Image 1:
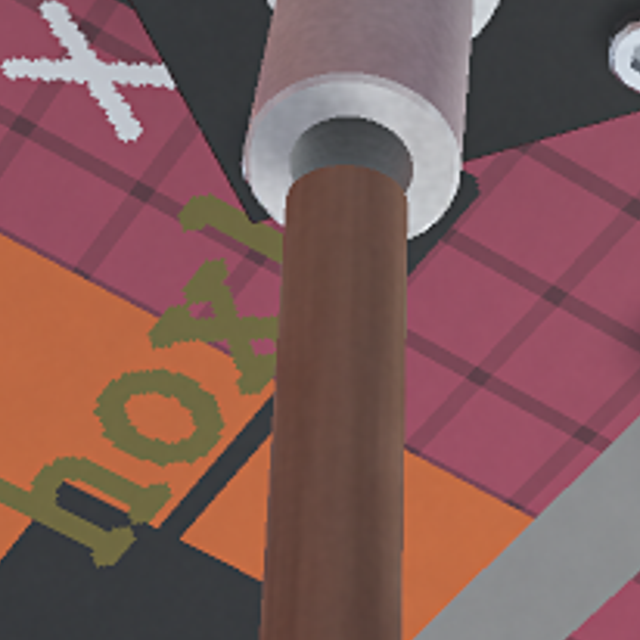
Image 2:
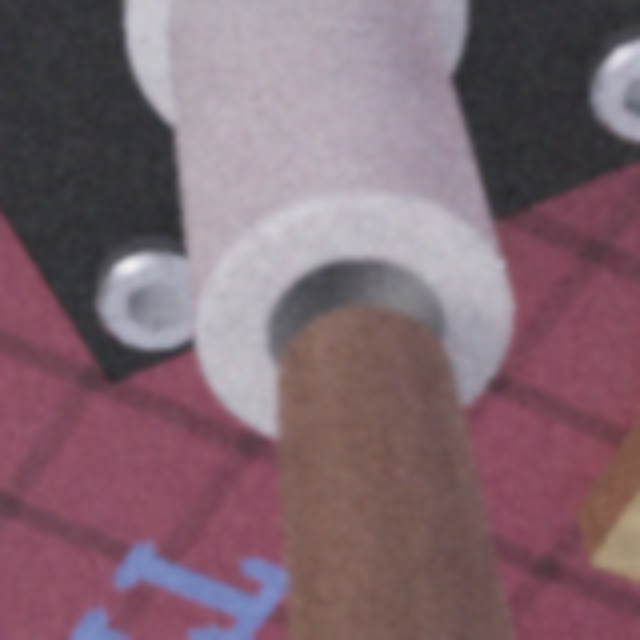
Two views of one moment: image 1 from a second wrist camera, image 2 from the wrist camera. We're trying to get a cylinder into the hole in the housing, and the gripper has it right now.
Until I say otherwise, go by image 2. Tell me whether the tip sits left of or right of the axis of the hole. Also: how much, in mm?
0 mm
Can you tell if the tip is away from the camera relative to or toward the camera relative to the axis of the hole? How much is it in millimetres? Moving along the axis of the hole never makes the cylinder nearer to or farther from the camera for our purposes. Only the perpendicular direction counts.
0 mm
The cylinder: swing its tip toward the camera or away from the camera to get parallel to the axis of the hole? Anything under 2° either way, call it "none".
toward
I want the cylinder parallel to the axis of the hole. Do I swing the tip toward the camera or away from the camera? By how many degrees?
15° toward
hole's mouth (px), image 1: (351, 167)
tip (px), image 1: (346, 204)
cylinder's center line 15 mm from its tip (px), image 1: (338, 413)
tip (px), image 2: (366, 390)
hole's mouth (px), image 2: (355, 331)
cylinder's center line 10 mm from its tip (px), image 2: (383, 516)
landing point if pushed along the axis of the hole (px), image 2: (354, 330)
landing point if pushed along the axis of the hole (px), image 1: (352, 167)
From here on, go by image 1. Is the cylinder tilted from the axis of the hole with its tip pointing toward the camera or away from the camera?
toward
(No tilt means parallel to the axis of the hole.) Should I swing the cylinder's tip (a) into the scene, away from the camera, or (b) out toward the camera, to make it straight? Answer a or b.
a
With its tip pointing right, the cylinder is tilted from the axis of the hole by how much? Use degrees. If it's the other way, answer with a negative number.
-5
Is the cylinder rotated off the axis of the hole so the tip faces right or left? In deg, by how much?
5° left
